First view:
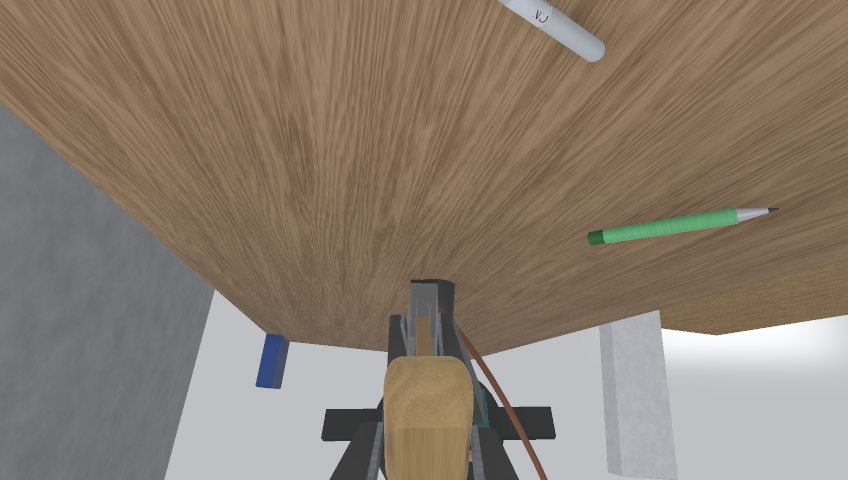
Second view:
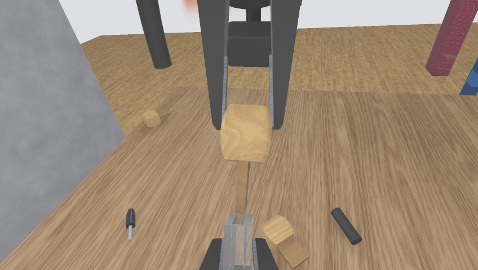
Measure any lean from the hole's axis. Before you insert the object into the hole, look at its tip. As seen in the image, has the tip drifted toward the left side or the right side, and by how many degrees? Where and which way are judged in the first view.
The left side, 3 degrees
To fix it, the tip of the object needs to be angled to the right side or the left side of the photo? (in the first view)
It needs to be angled to the right side.
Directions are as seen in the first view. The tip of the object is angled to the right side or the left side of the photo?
It is angled to the left side.
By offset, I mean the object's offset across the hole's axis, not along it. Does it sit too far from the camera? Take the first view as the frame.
No.
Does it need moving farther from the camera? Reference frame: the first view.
Yes.
